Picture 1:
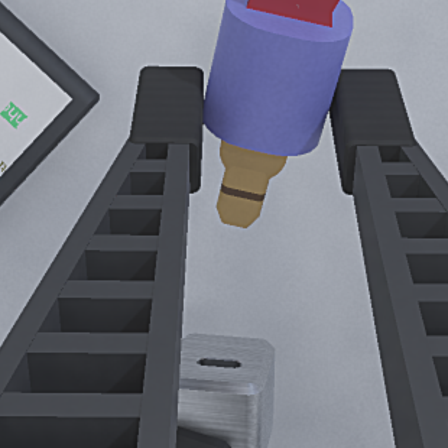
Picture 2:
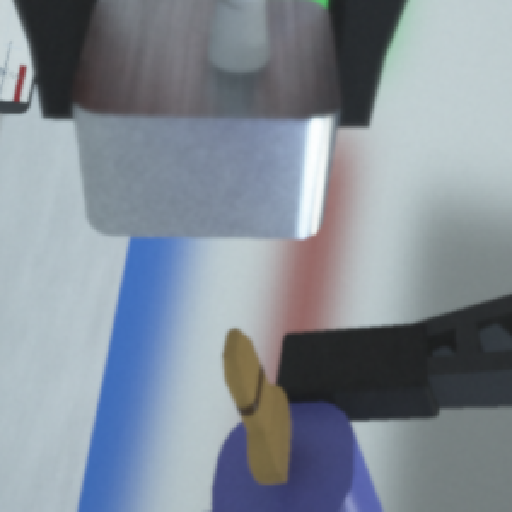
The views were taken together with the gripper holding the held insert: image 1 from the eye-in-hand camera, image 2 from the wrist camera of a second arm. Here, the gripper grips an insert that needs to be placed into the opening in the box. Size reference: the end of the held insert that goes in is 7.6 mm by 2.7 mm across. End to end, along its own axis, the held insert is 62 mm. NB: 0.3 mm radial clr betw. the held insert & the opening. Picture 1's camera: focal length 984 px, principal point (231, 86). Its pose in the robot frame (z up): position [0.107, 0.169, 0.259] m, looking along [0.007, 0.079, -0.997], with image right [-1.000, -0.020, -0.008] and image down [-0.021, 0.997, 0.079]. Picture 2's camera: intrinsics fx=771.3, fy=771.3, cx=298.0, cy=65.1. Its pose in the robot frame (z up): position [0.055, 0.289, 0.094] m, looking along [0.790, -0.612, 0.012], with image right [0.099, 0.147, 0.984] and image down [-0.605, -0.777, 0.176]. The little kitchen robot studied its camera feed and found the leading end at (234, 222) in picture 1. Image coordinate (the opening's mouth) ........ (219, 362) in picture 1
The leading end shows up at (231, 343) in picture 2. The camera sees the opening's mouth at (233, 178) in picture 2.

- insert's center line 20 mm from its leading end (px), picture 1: (259, 127)
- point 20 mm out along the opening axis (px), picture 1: (221, 253)
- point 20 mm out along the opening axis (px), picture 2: (227, 297)
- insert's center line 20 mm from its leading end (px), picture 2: (279, 455)
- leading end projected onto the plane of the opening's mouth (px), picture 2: (238, 196)
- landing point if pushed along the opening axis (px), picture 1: (231, 365)
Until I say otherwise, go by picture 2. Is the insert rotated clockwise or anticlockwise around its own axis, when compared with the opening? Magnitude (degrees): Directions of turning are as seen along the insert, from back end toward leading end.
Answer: 6° anticlockwise
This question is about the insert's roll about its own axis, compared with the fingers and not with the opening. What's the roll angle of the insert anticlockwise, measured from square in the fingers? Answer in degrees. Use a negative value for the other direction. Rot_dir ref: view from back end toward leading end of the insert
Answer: -6
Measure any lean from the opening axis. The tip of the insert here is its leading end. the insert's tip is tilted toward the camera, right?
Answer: no
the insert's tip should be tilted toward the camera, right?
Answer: yes
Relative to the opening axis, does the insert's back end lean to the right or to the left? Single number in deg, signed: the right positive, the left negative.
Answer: 20
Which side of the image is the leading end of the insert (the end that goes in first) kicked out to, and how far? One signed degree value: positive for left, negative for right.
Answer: 20°
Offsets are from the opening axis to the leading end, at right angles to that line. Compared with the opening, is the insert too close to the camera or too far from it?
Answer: Too close
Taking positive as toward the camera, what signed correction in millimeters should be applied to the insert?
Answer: -2 mm
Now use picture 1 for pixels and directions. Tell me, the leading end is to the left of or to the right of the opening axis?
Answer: right
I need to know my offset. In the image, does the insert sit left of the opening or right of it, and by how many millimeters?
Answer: Right of it, 2 mm
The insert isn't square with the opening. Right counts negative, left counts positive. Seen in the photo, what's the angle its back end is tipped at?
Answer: -10°
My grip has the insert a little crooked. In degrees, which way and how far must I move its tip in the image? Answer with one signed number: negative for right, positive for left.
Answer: -10°
